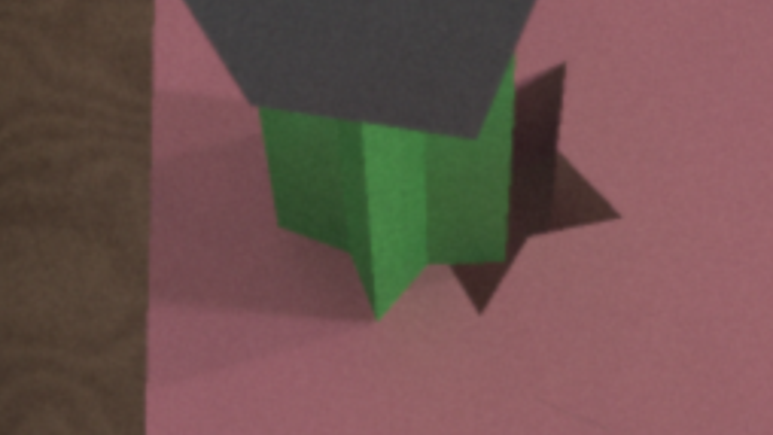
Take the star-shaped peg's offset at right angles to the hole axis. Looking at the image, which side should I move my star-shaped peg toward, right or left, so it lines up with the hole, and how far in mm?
Right, 5 mm
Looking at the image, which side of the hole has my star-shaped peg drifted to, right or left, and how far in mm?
Left, 5 mm
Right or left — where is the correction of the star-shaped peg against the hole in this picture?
Right
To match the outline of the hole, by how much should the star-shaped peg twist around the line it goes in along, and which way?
Anticlockwise, 9°.
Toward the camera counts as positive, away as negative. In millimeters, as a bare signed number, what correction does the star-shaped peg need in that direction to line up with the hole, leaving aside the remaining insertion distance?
-3
